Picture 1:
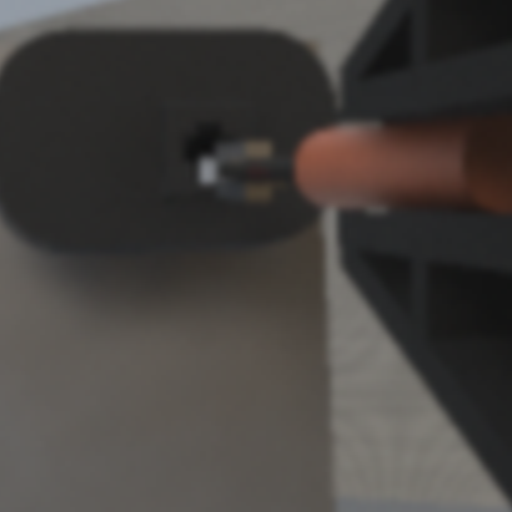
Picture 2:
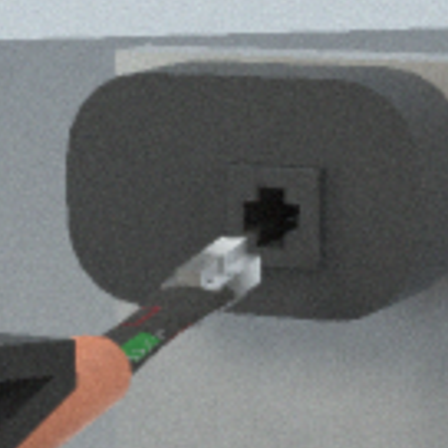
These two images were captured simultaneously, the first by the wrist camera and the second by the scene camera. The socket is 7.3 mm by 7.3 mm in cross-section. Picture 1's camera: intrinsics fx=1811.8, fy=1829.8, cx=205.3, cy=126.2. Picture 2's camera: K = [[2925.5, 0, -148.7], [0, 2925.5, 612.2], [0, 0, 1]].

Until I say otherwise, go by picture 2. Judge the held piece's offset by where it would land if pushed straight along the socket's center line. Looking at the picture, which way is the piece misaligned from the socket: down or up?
Down
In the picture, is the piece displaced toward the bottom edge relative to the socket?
Yes
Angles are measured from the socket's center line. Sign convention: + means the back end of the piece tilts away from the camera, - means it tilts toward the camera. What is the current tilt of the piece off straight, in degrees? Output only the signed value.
-3
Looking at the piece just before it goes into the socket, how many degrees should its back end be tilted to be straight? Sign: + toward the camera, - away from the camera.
-3°
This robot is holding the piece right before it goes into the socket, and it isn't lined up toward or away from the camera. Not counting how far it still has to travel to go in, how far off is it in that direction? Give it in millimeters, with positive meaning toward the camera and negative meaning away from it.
-1.1 mm
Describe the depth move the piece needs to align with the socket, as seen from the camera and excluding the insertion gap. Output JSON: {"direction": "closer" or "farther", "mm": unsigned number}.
{"direction": "closer", "mm": 1.1}
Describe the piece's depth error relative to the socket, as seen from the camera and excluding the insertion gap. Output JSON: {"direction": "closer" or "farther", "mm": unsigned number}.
{"direction": "farther", "mm": 1.1}
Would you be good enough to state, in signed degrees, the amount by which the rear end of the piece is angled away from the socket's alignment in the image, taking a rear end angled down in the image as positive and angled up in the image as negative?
+7°
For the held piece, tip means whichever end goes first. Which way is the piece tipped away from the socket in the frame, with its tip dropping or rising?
rising
